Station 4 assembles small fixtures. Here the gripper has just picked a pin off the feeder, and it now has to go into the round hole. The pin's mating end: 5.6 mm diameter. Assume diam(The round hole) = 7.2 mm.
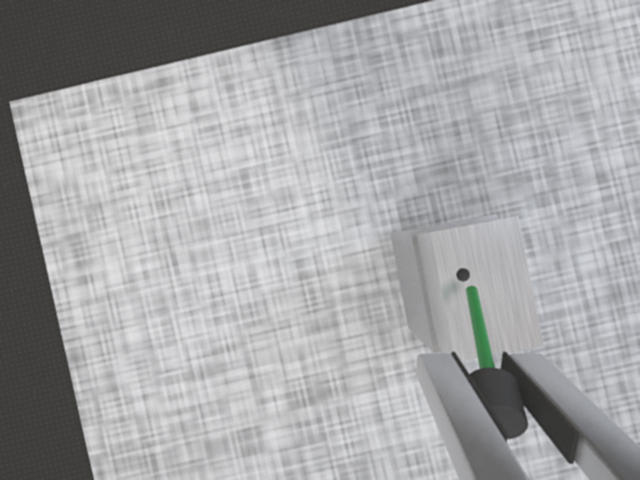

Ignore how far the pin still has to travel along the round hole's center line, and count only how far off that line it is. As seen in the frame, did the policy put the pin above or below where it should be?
Below
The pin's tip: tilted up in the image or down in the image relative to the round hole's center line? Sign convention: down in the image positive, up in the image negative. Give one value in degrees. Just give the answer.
-33.2
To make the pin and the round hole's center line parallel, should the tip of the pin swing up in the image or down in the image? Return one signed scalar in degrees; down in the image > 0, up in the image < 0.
33.2
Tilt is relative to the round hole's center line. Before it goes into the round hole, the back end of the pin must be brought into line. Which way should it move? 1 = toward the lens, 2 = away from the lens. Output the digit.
2
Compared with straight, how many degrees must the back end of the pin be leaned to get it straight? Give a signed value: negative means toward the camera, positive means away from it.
+6.3°
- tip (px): (471, 290)
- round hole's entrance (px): (463, 274)
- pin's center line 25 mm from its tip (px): (478, 326)
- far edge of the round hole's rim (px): (469, 276)
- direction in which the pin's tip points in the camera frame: [0.23, -0.50, 0.84]
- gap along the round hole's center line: 10.7 mm
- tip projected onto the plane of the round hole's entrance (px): (462, 287)
